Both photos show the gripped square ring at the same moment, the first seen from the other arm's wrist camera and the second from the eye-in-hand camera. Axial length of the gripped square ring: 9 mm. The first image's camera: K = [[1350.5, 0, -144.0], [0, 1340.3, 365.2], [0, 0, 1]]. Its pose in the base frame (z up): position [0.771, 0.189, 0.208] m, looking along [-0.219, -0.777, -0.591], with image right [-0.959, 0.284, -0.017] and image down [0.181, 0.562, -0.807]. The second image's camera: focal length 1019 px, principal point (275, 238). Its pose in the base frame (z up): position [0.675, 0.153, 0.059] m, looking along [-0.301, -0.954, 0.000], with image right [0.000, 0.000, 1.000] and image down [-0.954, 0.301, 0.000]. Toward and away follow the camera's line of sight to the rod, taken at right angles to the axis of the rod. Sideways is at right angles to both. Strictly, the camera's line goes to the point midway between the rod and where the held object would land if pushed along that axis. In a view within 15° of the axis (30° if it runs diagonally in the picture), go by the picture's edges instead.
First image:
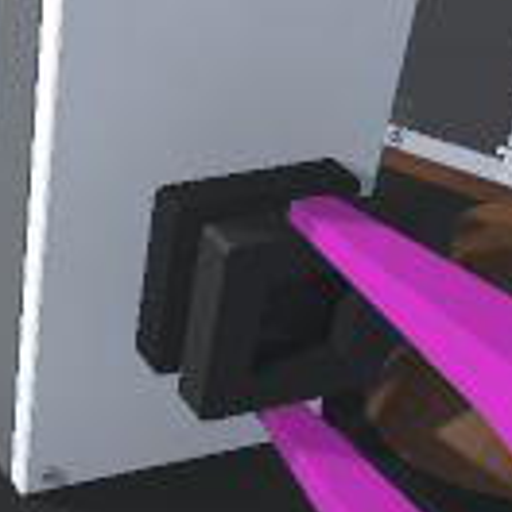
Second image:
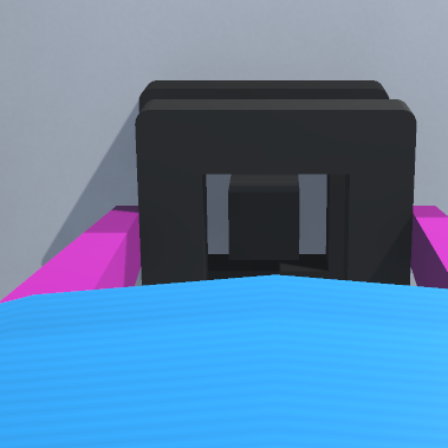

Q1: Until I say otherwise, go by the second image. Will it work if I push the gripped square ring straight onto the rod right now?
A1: Yes. It's lined up and straight, so guide it straight on.
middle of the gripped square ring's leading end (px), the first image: (281, 296)
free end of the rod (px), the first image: (279, 303)
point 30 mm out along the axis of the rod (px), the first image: (366, 389)
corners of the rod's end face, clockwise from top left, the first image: (258, 284), (310, 275), (300, 322), (250, 332)
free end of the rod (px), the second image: (263, 226)
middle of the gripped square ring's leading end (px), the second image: (275, 226)
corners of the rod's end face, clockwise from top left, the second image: (228, 192), (299, 192), (299, 259), (229, 259)
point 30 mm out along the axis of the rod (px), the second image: (261, 292)
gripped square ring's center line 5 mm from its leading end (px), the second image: (275, 235)
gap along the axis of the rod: 0 mm
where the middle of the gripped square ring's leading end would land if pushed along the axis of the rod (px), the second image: (275, 226)
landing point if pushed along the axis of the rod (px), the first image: (281, 296)

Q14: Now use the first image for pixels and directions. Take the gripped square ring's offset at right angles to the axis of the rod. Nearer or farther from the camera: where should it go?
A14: farther
